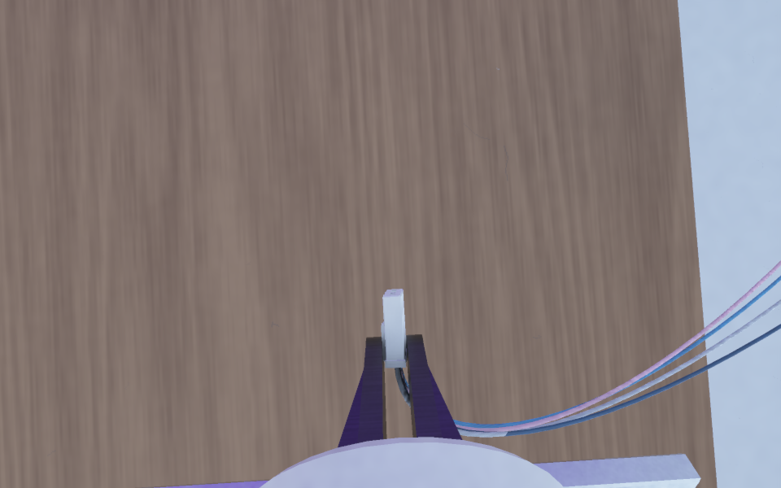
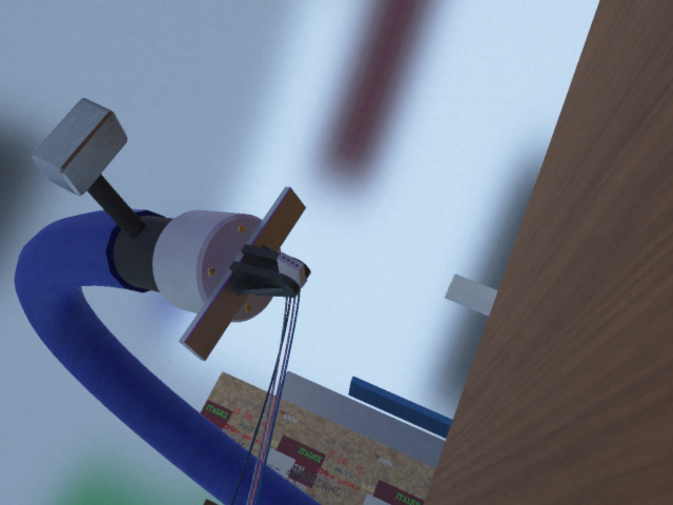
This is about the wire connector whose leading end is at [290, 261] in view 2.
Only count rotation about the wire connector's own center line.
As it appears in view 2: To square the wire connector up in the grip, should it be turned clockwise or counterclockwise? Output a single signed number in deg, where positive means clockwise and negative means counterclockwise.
-4
